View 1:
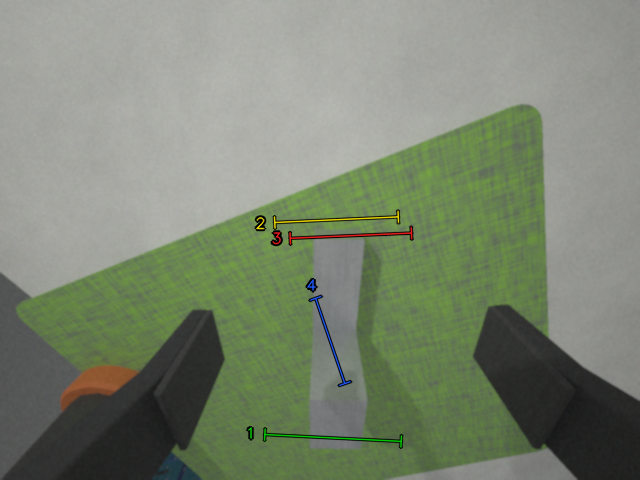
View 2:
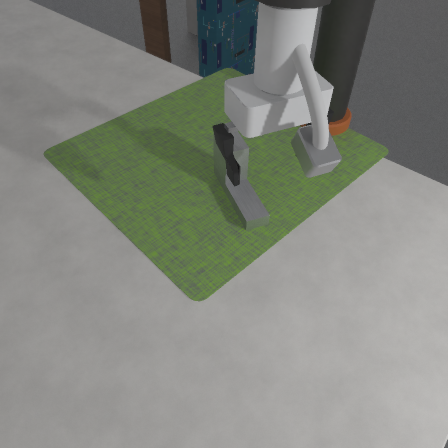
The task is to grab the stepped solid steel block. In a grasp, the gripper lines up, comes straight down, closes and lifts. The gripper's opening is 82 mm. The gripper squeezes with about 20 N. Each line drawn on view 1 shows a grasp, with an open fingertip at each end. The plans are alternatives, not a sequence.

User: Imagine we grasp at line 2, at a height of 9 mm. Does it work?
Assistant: No

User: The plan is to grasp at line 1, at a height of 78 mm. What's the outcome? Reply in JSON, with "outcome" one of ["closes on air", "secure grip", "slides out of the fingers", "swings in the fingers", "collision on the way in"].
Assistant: {"outcome": "closes on air"}
